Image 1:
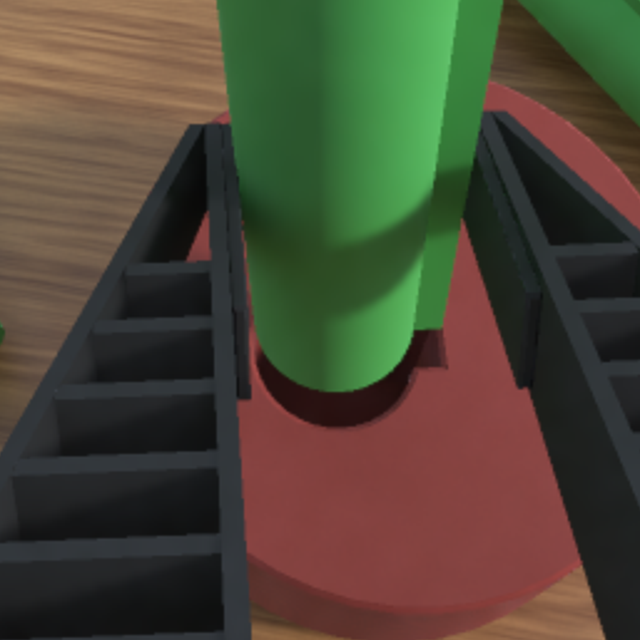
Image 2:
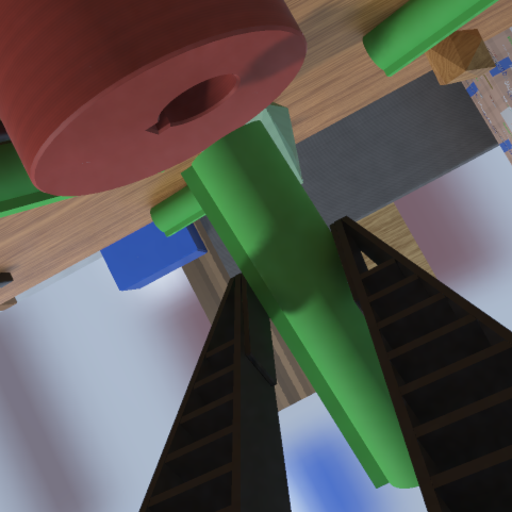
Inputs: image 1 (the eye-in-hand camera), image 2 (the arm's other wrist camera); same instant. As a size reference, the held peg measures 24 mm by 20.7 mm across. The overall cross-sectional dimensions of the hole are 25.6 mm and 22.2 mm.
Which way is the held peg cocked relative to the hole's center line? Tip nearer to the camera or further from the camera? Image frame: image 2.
Nearer

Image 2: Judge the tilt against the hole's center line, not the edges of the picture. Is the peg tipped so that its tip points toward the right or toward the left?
Its tip points toward the left.
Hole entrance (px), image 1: (334, 346)
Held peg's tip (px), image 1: (333, 315)
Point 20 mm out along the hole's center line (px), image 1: (344, 299)
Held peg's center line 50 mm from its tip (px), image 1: (335, 118)
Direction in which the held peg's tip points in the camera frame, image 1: [0.08, 0.54, 0.84]
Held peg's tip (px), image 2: (226, 143)
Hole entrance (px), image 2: (199, 101)
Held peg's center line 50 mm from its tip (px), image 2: (332, 313)
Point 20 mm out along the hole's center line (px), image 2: (236, 169)
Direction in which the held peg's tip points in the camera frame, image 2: [-0.53, -0.85, 0.05]
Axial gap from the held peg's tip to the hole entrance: 13 mm
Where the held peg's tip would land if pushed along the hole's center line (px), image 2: (202, 99)
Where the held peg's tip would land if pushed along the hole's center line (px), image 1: (327, 344)

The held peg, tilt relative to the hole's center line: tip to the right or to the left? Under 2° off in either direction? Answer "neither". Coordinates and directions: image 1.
Right

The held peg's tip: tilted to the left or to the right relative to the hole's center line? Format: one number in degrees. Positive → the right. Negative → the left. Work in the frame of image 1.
4
